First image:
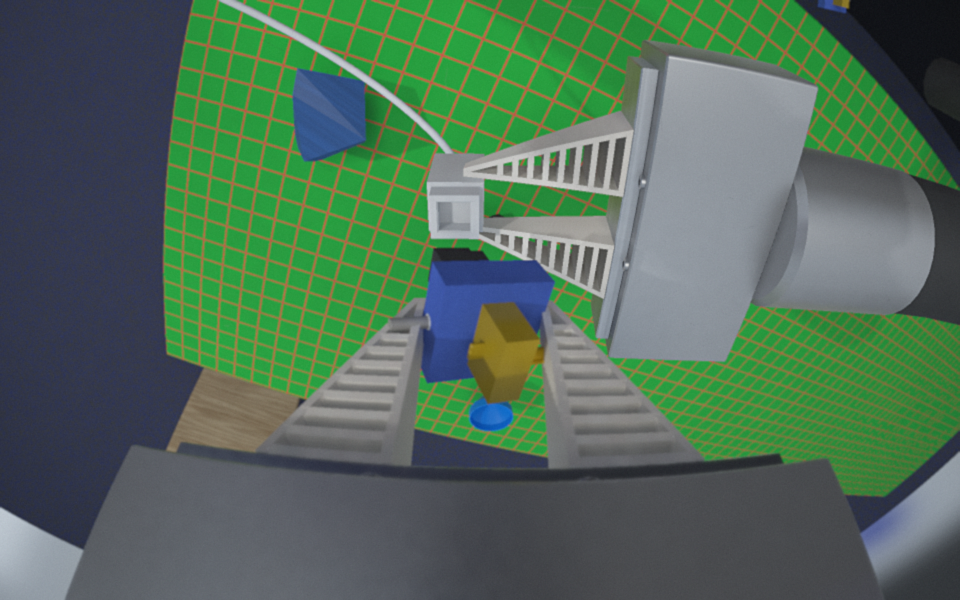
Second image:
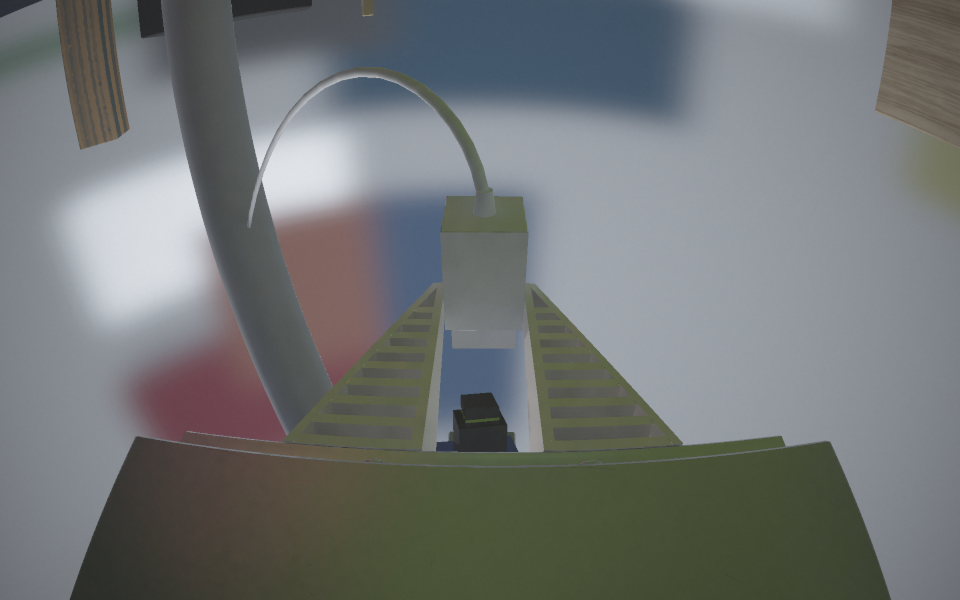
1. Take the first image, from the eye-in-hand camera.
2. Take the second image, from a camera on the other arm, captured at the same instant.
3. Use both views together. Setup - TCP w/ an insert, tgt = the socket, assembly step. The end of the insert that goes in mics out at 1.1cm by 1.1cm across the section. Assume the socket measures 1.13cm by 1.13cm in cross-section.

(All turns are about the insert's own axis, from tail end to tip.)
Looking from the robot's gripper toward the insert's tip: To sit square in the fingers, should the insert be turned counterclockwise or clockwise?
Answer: counterclockwise
